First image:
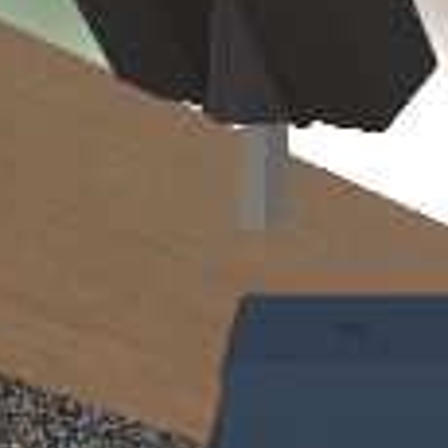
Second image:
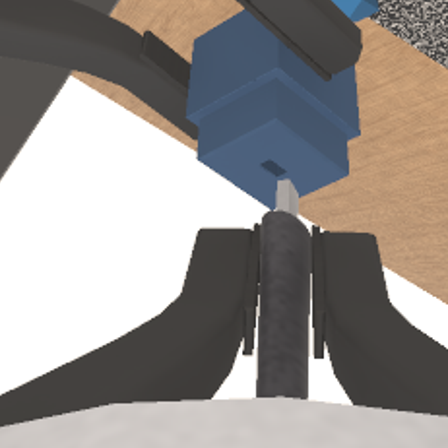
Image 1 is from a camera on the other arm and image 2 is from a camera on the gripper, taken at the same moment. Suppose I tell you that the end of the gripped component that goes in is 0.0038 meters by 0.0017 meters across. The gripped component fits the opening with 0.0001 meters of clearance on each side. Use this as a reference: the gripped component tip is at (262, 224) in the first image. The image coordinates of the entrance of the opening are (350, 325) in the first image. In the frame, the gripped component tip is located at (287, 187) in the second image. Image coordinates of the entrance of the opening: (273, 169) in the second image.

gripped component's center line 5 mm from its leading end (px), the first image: (265, 141)
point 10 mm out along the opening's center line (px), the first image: (350, 165)
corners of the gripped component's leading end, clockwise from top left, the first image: (236, 228), (261, 217), (287, 220), (263, 231)
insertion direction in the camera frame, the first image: [0.00, 0.99, 0.12]
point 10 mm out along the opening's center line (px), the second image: (273, 230)
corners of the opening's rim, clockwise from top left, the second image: (259, 165), (269, 160), (287, 173), (277, 178)
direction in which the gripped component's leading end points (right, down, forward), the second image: [0.04, -0.71, 0.71]
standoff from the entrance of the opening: 7 mm
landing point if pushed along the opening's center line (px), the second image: (287, 144)
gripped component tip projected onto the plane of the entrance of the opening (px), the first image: (262, 339)
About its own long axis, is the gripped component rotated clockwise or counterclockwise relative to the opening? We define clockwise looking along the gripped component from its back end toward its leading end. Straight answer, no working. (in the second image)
clockwise
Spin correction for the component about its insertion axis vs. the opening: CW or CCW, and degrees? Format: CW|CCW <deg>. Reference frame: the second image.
CCW 20.0
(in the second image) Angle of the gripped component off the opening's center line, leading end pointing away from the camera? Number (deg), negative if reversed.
-1.4
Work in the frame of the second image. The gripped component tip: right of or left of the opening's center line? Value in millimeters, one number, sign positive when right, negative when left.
+2
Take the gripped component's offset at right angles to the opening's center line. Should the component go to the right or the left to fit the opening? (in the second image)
It should go to the left.
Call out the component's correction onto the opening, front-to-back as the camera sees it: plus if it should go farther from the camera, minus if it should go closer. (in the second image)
+6 mm
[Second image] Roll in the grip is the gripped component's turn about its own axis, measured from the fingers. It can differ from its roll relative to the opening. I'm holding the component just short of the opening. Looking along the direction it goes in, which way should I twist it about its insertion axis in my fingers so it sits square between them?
Clockwise
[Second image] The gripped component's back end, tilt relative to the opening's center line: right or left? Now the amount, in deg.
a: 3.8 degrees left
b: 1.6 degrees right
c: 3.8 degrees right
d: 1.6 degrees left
d
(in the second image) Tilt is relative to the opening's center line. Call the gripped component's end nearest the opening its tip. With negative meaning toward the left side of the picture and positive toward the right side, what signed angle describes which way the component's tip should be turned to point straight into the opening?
-1.6°
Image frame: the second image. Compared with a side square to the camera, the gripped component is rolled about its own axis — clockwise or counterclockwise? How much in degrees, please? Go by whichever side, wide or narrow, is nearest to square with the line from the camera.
Can't tell exactly from this view: probably between 4.0 degrees counterclockwise and 33.0 degrees counterclockwise. I'd look again from closer, or from another side.
